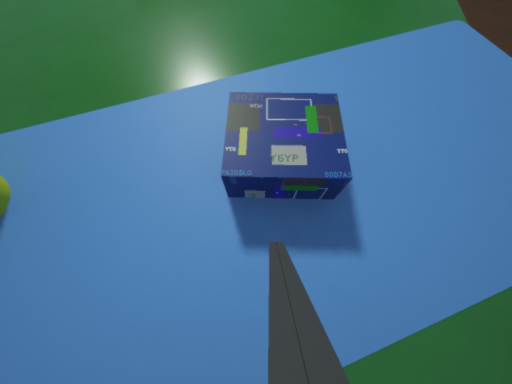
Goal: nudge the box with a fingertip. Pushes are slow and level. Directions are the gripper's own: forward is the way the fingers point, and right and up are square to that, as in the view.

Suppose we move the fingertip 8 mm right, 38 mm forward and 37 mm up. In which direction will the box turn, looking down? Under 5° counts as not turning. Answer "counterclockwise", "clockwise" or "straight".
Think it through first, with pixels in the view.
The push goes from (275, 249) to (281, 158).
In the view, it goes mostly up.
The center of mass is at (281, 146). Projected to the push's height, it's at (282, 140).
The push's line passes through the center of mass.
Pushing up, through the center of mass, slides it with almost no turn.
Answer: straight
